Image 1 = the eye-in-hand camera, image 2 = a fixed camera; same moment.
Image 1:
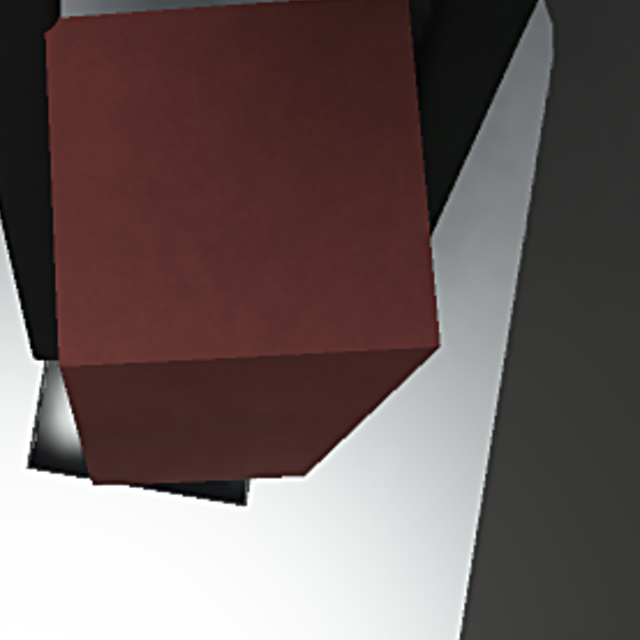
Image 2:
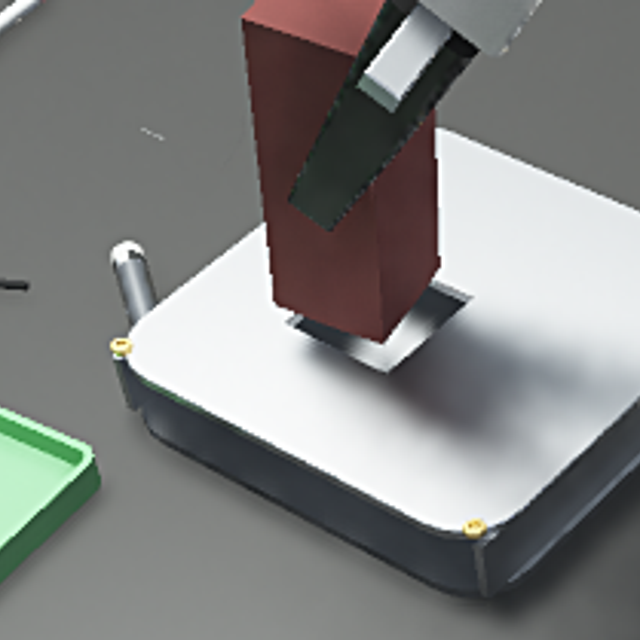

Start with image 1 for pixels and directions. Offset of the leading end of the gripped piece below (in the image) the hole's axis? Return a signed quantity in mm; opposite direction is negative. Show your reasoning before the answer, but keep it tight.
Lower end at (191, 378), hole at (153, 378)
Gap along the axis ≈ 13.4 mm
Pushed straight in, it lands at (189, 383)
Its miss has a component of 6.0 px toward the bottom of the picture
Scale that way ≈ 5.52 px/mm
Offset = 6.0 / 5.52 = 1.1 mm
Answer: 1.1

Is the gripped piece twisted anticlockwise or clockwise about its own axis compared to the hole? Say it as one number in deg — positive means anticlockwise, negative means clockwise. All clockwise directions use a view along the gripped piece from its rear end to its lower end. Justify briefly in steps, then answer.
Across its lower end, its midline runs from (88, 383) to (297, 372)
Matched to the hole, that would run from (89, 361) to (296, 395)
So it's rolled about 13° anticlockwise
Answer: 13

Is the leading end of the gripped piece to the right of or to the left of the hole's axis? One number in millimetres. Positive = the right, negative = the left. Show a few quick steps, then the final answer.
Lower end at (191, 378), hole at (153, 378)
Gap along the axis ≈ 13.4 mm
Pushed straight in, it lands at (189, 383)
Its miss has a component of 36.3 px to the right
Scale that way ≈ 5.57 px/mm
Offset = 36.3 / 5.57 = 6.5 mm
Answer: 6.5

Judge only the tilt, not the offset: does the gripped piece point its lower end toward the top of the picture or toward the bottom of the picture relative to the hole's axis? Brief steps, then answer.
Lower end at (191, 378)
50 mm back along its center line: (207, 305)
If it were straight, that would be at (201, 349)
The difference has a component of 45.0 px toward the top of the picture
At about 7.5 px/mm, that's 45.0 / 7.5 = 6.0 mm
Its rear end leans asin(6.0 / 50) = 7° that way, so its lower end points toward the bottom of the picture
Answer: down

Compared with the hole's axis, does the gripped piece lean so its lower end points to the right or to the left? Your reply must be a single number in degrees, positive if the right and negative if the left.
-1
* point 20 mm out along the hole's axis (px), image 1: (153, 369)
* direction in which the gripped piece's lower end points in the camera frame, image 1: [0.09, 0.17, 0.98]
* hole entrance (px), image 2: (379, 310)
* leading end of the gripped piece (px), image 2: (357, 286)
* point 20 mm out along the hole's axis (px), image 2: (369, 256)
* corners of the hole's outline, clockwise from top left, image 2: (285, 322), (372, 251), (472, 297), (386, 371)
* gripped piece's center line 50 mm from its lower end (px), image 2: (348, 151)
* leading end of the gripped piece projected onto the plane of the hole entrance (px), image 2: (364, 322)
